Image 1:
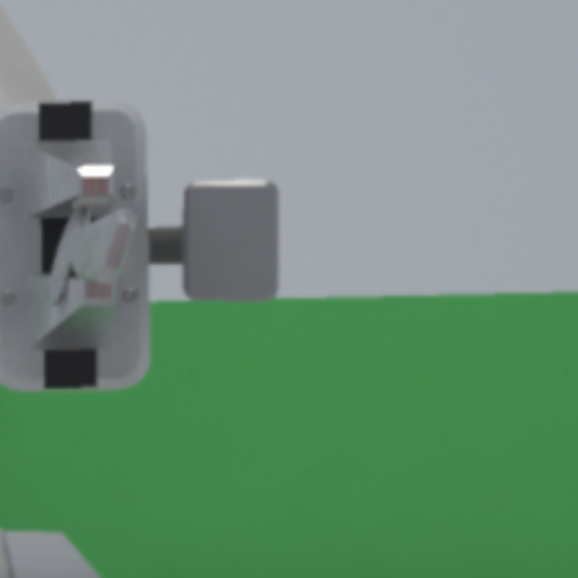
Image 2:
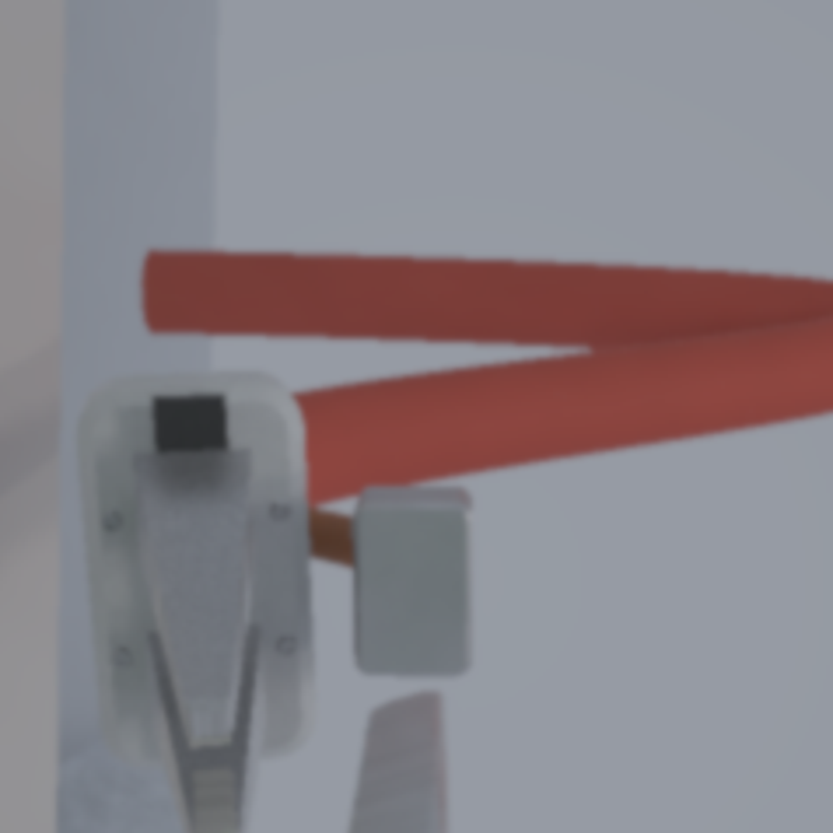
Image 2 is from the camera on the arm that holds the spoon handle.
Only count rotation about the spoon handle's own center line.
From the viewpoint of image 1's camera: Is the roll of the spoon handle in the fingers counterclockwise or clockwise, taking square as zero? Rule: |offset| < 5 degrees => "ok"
clockwise
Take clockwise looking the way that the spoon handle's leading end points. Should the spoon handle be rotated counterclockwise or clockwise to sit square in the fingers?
clockwise
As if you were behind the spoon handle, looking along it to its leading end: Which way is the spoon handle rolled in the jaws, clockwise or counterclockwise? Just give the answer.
counterclockwise
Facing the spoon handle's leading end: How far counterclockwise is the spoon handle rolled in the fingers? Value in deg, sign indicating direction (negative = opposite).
-19
